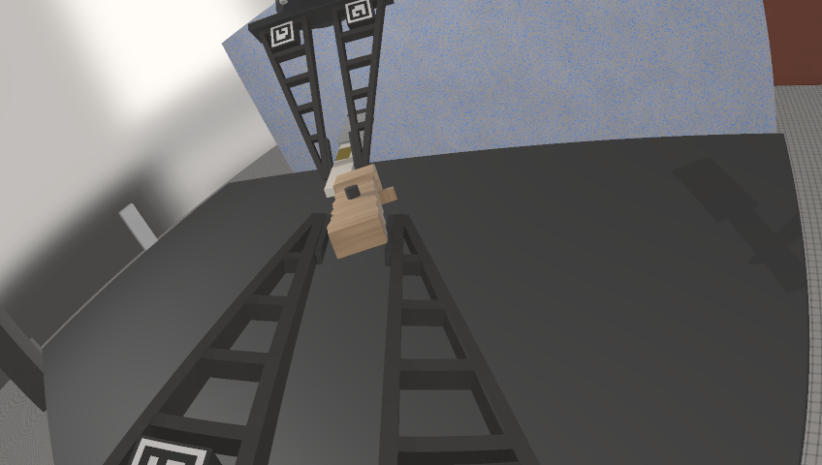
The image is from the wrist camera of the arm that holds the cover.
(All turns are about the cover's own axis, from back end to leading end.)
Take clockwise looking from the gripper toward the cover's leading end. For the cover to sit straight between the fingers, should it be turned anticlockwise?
no

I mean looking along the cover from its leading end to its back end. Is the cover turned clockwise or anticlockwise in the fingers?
clockwise
